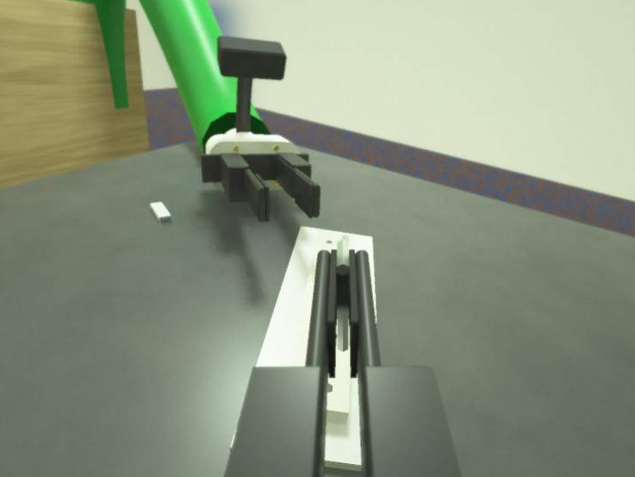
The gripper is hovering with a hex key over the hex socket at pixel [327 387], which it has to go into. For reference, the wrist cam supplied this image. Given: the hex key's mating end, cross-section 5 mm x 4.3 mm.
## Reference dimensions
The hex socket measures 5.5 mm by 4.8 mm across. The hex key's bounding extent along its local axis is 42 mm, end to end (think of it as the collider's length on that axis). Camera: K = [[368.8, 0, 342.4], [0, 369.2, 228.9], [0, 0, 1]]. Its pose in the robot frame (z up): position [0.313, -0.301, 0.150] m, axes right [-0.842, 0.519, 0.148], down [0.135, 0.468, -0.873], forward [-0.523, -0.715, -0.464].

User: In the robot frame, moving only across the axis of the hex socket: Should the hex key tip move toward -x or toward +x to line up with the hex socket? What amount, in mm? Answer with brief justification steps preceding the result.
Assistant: Move to the right ≈ -3.0 mm, along [-0.77, 0.64, 0.00]
Move further from the camera ≈ 4.6 mm, along [-0.64, -0.77, 0.00]
x: -3.0 × -0.77 + 4.6 × -0.64 = -0.6 mm
So: -x, 0.6 mm
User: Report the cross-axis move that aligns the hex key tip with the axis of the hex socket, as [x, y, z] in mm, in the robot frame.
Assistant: [-0.6, -5.4, 0.0]
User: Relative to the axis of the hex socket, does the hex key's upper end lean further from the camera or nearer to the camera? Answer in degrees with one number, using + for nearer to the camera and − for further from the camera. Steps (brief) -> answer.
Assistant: If it were straight, the hex key would be seen about 45° from end-on
It's seen about 43° from end-on
Its upper end leans 45 - 43 = 2° nearer to the camera, so its lower end points further from the camera
So: +2
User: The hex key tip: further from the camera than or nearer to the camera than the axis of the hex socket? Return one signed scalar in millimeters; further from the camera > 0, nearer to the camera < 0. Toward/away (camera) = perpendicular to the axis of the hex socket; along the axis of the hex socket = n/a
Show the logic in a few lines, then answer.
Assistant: Lower end at (342, 347), hex socket at (327, 387)
Gap along the axis ≈ 29.9 mm
Pushed straight in, it lands at (332, 398)
Its miss has a component of 9.0 px nearer to the camera
Scale that way ≈ 1.96 px/mm
Offset = 9.0 / 1.96 = 4.6 mm
So: -4.6
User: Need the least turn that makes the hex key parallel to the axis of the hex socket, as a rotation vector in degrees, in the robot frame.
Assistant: [-4, -8, 0]
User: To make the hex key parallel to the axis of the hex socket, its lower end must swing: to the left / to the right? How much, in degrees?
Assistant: Left, 8 degrees
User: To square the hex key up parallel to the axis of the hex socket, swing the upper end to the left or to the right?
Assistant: Right
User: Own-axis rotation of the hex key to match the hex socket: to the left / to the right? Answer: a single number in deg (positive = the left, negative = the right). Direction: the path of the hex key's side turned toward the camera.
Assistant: +3
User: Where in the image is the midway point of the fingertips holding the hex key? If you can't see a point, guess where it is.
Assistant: (342, 274)
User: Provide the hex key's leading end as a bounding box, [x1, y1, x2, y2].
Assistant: [337, 343, 348, 352]
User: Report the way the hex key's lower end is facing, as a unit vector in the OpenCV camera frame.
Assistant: [0.00, 0.87, 0.49]
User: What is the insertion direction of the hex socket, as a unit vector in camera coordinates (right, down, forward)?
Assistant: [-0.15, 0.87, 0.46]
